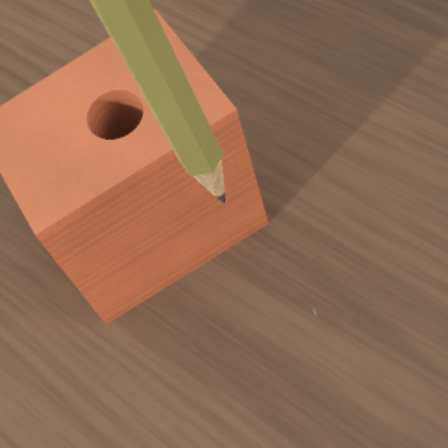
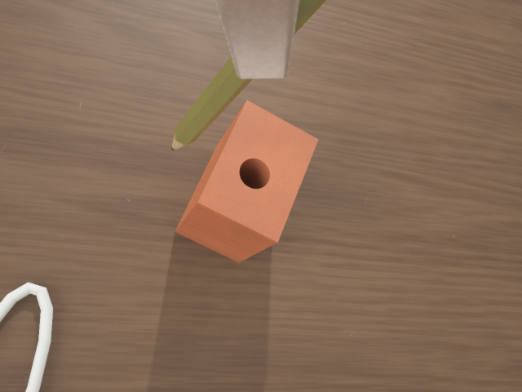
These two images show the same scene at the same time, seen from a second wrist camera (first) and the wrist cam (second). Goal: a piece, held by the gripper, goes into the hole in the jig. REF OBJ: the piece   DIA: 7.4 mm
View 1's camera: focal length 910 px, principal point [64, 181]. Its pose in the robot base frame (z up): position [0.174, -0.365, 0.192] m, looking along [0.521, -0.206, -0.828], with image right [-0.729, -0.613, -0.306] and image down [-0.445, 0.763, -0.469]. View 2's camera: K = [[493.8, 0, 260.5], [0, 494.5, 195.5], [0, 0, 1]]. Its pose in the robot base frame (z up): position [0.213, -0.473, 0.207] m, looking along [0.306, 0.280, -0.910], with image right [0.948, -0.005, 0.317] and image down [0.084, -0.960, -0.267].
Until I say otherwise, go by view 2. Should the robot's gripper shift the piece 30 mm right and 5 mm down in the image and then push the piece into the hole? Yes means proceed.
No. Tilt the piece's tail end 8 degrees left, pivoting on its bottom. Then make that move, and push it straight in.

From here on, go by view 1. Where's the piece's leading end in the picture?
[223, 201]

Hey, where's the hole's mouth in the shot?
[114, 114]

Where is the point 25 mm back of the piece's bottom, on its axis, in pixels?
[180, 118]

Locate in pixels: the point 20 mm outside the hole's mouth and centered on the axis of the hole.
[85, 53]

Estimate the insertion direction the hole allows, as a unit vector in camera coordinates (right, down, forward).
[0.31, 0.47, 0.83]

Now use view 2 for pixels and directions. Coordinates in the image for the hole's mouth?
[254, 173]

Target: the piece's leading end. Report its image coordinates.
[172, 149]

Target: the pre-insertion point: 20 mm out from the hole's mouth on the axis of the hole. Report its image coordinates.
[274, 154]

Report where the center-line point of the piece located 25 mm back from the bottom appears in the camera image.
[196, 121]

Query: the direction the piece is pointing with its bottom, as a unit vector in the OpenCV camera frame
[-0.44, 0.25, 0.86]

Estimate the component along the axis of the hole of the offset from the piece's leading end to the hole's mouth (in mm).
1 mm

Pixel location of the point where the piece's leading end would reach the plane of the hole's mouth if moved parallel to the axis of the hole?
[171, 150]

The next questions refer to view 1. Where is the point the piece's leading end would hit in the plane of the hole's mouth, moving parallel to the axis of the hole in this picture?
[225, 204]

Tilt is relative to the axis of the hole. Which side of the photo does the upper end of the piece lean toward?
The left.

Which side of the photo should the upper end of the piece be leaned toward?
The right.
